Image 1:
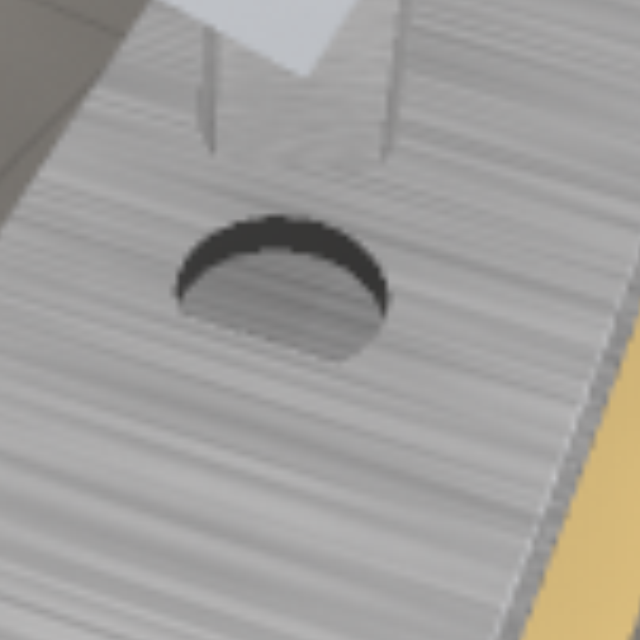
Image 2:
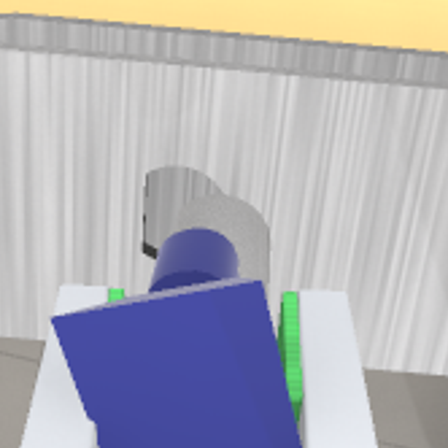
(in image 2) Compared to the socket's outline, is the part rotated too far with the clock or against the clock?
against
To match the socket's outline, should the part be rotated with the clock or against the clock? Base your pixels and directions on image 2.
with
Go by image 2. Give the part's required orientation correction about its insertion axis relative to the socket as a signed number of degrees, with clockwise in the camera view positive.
18°
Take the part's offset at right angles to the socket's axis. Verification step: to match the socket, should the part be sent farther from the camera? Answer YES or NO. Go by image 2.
YES
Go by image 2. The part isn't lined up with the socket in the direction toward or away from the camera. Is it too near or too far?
Too near
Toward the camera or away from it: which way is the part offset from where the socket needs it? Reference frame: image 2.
Toward
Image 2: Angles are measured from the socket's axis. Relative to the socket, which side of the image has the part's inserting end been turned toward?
Right
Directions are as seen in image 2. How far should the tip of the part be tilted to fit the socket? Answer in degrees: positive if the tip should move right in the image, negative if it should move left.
-2°
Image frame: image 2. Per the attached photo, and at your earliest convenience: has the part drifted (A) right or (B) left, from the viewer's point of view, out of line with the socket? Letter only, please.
A
